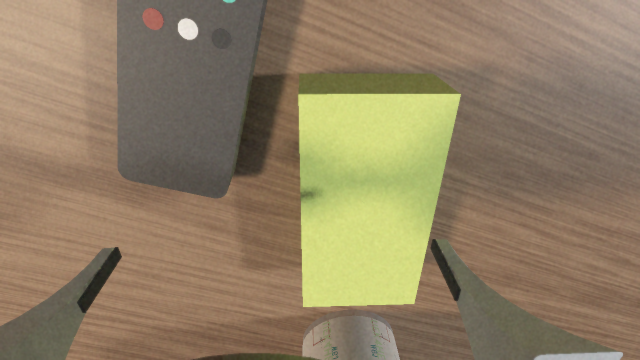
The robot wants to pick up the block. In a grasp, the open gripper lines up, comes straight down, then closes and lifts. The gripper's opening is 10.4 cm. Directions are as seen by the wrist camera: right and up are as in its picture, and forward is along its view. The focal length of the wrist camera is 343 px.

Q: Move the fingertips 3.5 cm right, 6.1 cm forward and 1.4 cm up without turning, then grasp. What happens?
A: It's held firmly, and lifts cleanly.

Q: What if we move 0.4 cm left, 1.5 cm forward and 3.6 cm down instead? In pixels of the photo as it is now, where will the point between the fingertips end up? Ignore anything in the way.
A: (273, 333)

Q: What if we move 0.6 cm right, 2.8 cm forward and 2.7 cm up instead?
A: (301, 169)
